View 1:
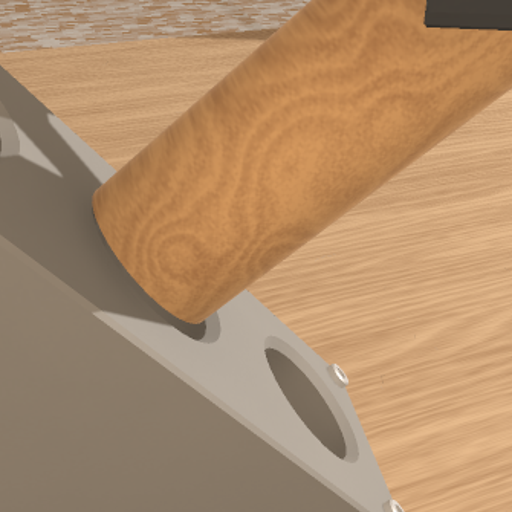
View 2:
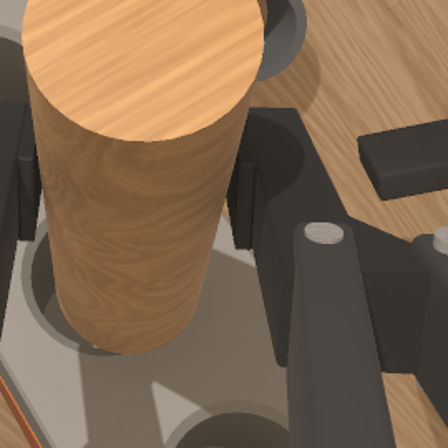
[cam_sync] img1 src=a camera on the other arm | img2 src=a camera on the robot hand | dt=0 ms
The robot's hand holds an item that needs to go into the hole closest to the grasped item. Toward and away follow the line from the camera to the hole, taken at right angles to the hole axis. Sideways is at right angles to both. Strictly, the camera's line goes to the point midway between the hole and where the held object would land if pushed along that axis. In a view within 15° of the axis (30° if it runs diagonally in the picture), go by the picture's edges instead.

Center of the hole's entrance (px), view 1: (160, 268)
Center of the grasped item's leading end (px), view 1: (152, 255)
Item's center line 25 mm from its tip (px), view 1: (262, 165)
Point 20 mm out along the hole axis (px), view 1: (242, 199)
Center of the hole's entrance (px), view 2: (102, 273)
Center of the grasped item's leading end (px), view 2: (127, 282)
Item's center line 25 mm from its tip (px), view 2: (129, 244)
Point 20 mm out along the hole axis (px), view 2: (102, 246)
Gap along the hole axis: 2 mm
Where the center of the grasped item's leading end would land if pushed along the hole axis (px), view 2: (126, 284)
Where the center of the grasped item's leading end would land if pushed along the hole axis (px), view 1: (143, 262)
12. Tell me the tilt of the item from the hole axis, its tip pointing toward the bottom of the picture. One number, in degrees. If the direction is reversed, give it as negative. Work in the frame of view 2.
1
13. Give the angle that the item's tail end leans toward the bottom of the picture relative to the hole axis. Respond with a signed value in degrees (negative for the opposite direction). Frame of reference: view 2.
-1
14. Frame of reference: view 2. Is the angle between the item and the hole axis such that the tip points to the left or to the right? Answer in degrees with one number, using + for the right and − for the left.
0
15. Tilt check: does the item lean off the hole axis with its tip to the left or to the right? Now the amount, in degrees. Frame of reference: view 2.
0°
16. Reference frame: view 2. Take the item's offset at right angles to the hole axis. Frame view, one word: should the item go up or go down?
up
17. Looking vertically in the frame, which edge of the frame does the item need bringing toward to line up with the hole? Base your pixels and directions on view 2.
The top edge
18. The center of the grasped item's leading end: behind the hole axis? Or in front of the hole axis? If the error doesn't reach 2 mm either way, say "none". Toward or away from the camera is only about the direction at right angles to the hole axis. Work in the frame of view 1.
In front
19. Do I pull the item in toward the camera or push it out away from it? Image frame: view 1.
Push it out away from the camera, 5 mm.
